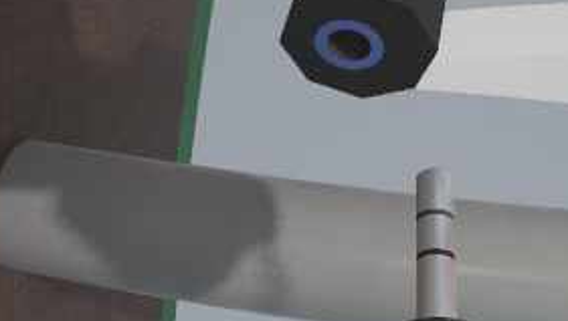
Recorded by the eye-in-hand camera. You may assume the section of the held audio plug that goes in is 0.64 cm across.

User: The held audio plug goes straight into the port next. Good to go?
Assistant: No. Tilt the held audio plug's back end 7° left, pivoting on its tip. Move the held audio plug 17.2 mm left and 27.1 mm closer to the camera. Then guide it straight in.
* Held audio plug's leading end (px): (434, 173)
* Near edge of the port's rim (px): (350, 29)
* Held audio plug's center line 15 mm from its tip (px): (435, 249)
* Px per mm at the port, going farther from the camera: 4.6
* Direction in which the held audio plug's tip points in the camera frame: [-0.01, -0.90, 0.44]
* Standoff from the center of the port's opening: 1.2 mm
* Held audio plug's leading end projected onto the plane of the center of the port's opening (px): (434, 168)
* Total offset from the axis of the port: 32.1 mm
